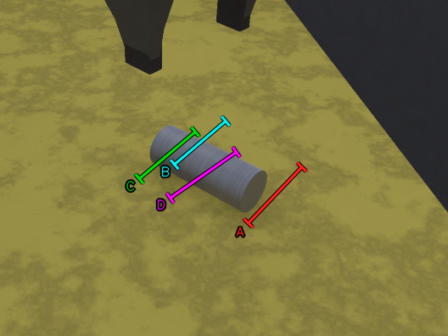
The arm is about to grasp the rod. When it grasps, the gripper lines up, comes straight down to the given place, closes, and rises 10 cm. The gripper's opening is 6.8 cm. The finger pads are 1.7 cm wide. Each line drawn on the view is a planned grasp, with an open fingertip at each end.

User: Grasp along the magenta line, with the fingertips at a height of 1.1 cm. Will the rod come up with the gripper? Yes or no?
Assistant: Yes
